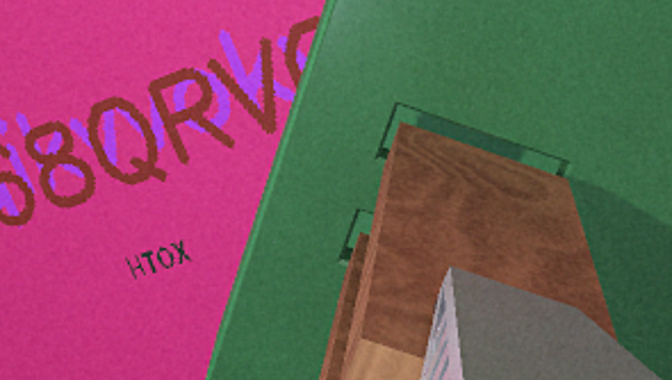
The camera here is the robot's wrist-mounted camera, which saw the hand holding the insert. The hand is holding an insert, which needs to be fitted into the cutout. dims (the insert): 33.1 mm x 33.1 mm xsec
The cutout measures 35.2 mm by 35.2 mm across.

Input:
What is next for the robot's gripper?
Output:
Move the insert 0.8 mm away from the viewer. Then slide it straight in.
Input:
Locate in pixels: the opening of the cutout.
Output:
[452, 213]
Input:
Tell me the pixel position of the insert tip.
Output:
[454, 227]
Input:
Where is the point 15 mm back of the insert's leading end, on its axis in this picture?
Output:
[453, 262]
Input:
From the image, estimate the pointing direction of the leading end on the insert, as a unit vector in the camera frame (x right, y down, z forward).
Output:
[0.03, -0.28, 0.96]
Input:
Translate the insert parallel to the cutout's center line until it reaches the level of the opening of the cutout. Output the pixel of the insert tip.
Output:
[454, 210]
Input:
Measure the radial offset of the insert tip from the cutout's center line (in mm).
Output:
0.8 mm
